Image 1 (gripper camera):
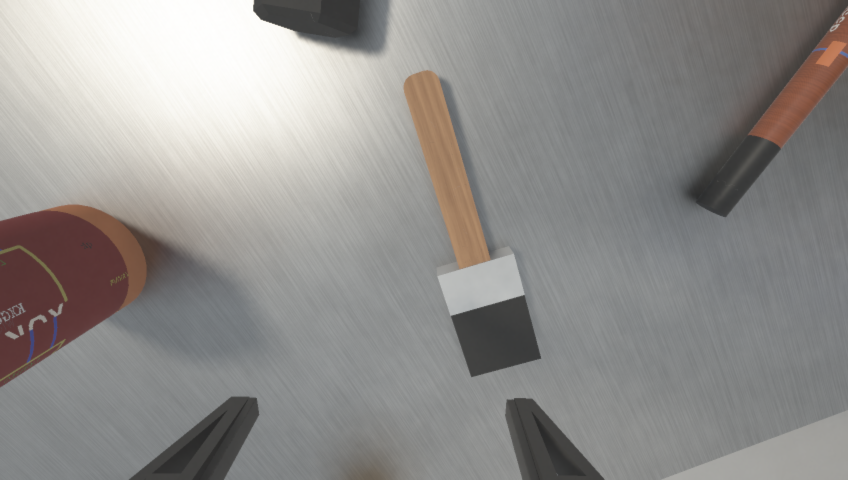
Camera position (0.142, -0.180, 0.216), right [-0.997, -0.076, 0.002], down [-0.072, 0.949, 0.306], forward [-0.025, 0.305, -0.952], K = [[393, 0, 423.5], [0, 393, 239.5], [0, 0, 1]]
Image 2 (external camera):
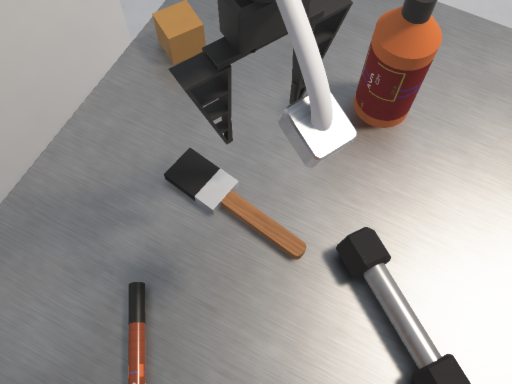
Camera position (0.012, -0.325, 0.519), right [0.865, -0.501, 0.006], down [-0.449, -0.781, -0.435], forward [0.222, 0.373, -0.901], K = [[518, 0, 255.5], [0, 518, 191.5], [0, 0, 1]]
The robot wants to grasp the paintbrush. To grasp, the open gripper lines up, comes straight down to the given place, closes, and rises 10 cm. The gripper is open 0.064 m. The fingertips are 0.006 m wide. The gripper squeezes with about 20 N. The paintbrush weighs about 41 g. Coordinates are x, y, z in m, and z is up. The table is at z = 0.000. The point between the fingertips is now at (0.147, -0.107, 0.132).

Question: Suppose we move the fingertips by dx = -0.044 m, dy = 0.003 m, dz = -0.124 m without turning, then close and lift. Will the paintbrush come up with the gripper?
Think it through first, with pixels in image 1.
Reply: Open fingertips: (424, 259) and (538, 260)
Their height above the table: 0.008 m
Way in: clear.
The fingers overlap it by 0.005 m from their tips.
Width at the pads: 0.033 m
Once gripped, the pads press on it about 15° from head-on.
Weight: about 41 g
Center of mass: (473, 261), 0.006 m horizontally from the middle of where it's gripped
The pads can hold that.
Answer: Yes

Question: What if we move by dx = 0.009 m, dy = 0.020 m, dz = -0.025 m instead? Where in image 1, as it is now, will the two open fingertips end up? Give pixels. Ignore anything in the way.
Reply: (263, 399) and (454, 400)

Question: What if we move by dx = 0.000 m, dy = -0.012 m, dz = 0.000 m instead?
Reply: (256, 367) and (511, 368)

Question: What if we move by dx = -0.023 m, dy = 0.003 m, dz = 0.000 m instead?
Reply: (347, 420) and (589, 421)

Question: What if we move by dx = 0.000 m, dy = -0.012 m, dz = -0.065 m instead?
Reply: (320, 269) and (477, 270)
